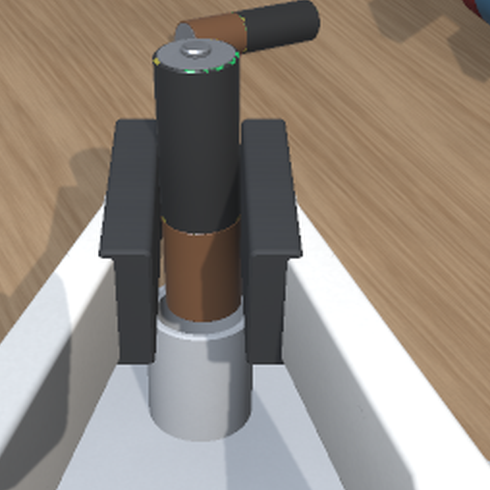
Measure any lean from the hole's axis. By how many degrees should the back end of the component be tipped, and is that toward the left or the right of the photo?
2°, toward the right.
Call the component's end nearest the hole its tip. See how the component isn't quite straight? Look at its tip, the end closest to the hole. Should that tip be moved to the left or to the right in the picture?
Left
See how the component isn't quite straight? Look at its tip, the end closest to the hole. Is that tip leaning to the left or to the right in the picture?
Right
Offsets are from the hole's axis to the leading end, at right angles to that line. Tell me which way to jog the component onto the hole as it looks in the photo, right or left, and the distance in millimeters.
Left, 0.7 millimeters
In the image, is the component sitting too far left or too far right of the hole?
Right
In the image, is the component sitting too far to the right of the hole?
Yes
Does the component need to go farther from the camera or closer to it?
Farther from the camera, by 1.1 mm.
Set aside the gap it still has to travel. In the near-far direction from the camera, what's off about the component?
It's too near the camera.
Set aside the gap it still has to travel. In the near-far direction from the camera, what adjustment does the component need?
Move it farther from the camera.
